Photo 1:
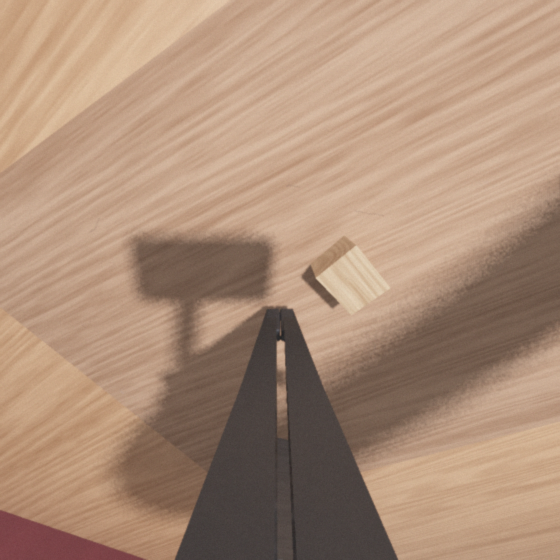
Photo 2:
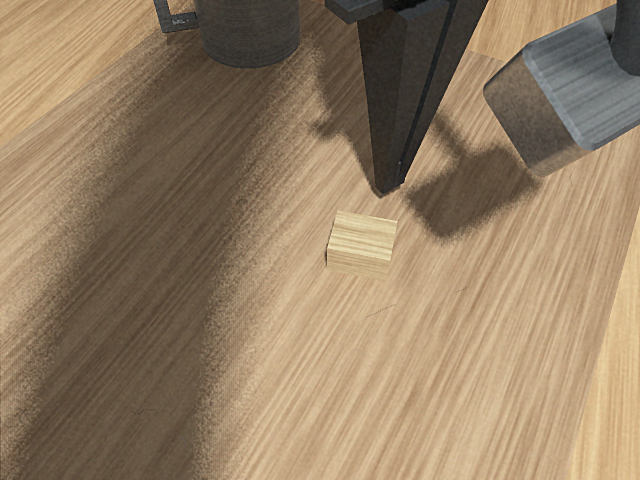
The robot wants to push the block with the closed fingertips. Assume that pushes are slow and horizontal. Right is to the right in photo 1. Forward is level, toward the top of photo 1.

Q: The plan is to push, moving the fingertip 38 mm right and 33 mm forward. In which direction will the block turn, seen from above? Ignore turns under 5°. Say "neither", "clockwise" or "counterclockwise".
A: clockwise
